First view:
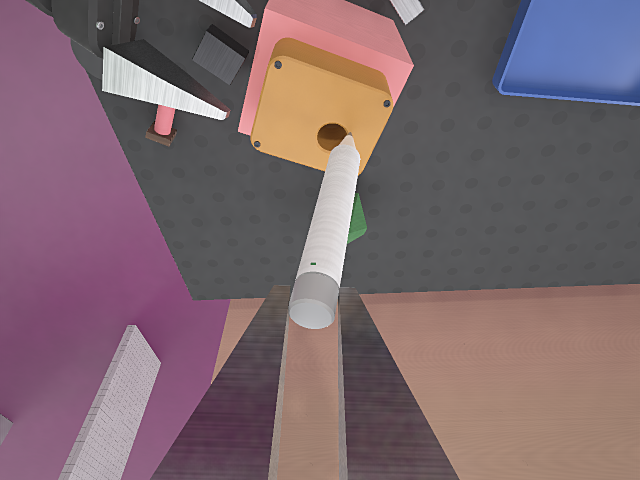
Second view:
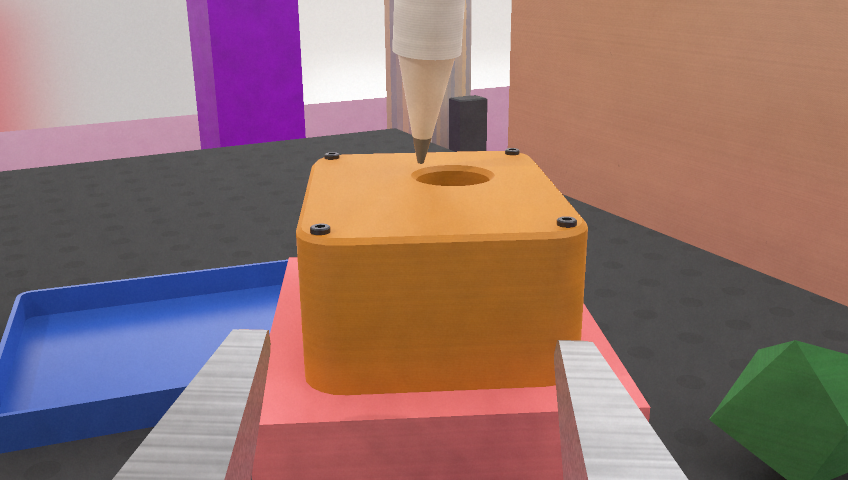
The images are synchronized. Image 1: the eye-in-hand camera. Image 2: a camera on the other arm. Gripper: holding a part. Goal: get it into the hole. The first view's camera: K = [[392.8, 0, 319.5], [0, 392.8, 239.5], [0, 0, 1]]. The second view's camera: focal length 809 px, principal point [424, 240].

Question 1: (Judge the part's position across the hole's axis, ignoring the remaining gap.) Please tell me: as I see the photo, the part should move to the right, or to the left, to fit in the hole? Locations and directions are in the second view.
To the right
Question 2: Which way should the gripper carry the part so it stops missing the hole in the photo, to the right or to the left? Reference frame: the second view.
It should carry it to the right.
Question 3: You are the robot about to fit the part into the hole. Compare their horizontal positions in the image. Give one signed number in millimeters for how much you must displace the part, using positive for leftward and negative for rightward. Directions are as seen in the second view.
-8.6 mm
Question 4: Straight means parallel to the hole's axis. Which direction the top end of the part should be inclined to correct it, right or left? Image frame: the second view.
It should be inclined to the left.
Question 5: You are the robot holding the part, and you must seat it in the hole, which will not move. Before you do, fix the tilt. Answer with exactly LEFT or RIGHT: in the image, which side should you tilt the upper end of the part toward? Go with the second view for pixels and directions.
LEFT
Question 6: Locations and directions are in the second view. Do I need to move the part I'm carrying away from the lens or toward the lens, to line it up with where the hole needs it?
I need to move it toward the lens.
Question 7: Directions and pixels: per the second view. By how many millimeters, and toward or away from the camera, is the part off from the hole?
8.4 mm away from the camera.
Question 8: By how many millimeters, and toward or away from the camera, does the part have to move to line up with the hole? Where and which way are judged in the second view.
8.4 mm toward the camera.
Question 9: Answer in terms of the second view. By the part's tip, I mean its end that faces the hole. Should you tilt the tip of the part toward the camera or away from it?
toward
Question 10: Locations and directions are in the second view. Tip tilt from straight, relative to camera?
7° away from the camera.
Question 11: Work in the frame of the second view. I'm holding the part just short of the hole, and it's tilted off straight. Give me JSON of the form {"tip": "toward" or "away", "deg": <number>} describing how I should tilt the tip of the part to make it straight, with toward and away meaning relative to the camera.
{"tip": "toward", "deg": 7}
